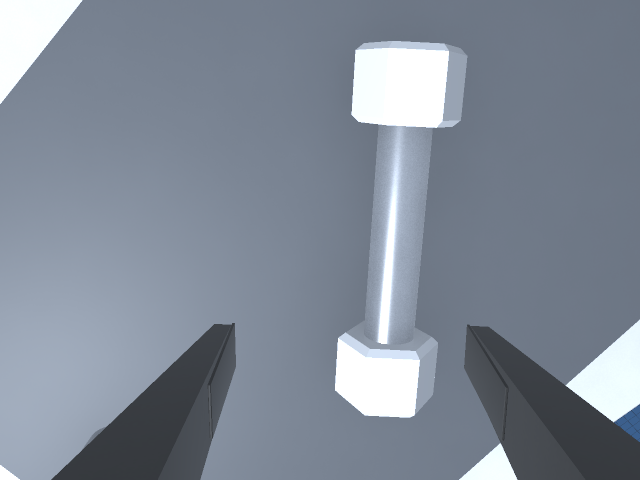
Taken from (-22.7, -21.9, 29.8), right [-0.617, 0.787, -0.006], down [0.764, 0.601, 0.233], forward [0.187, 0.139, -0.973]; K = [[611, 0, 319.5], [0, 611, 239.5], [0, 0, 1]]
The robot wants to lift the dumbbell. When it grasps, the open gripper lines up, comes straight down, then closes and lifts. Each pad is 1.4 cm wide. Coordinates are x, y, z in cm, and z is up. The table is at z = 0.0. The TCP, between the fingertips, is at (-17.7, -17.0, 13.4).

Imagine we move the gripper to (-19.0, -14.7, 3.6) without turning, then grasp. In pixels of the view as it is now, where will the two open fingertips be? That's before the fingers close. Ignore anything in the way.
(326, 264) and (475, 265)

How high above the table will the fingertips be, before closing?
3.6 cm

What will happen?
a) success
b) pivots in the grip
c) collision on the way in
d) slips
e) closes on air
e

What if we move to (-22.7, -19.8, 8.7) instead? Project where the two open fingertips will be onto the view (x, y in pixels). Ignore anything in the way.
(277, 134) and (470, 135)

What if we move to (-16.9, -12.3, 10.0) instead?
(341, 398) and (527, 399)
